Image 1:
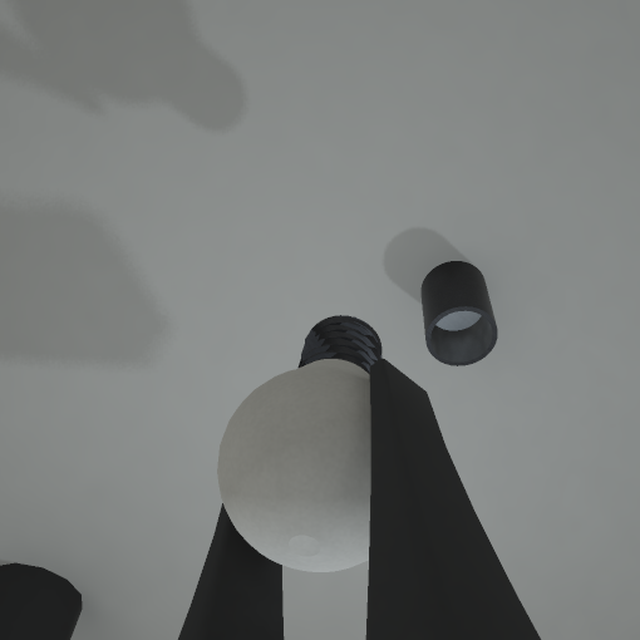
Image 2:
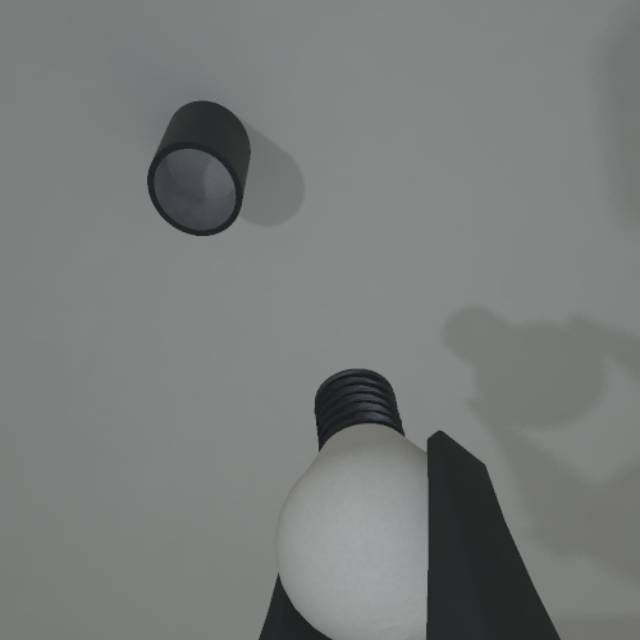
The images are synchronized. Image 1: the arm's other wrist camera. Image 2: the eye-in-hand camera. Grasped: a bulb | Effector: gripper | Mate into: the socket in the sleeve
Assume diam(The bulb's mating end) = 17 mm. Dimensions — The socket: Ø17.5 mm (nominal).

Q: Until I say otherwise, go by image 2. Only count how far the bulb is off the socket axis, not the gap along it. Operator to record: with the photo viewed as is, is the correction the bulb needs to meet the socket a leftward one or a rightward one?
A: Leftward
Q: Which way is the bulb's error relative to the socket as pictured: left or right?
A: Right
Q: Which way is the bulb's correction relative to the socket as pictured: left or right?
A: Left
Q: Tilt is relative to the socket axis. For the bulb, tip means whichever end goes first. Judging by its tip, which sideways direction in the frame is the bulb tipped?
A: Left
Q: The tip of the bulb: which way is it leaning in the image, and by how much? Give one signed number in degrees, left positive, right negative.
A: 4.3°
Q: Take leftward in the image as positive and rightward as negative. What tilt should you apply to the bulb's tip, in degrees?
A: -4.3°
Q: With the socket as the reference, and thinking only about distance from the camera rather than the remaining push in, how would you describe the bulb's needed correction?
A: Closer to the camera
